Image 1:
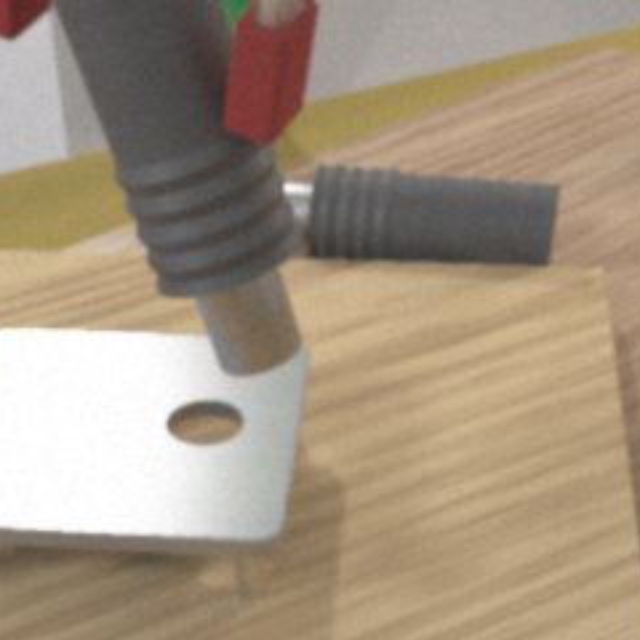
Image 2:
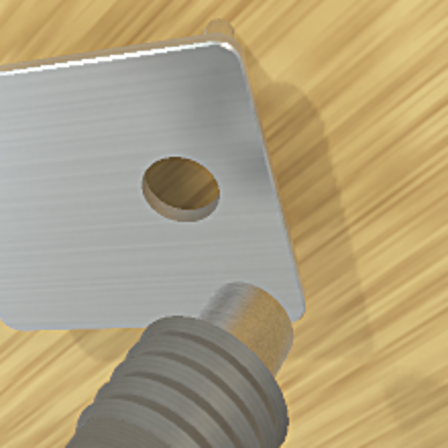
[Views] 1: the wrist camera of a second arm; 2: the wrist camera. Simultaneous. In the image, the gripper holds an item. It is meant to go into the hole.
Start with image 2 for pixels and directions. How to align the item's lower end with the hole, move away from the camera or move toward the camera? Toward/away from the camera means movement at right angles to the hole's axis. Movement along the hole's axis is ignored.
toward
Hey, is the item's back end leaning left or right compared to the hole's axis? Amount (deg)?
left, 19°
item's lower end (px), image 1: (262, 356)
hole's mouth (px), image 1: (204, 422)
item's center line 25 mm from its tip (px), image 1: (207, 198)
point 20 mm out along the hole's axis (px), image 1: (197, 317)
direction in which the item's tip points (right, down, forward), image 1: [0.32, 0.77, 0.56]
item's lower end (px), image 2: (252, 318)
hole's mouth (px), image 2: (180, 190)
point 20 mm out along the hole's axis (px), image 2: (162, 269)
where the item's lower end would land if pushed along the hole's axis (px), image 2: (260, 233)
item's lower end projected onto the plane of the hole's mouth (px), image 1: (265, 461)
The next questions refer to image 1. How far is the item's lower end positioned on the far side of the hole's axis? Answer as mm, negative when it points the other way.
-12
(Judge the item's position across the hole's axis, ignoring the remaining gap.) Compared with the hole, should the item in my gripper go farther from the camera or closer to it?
It should go farther from the camera.
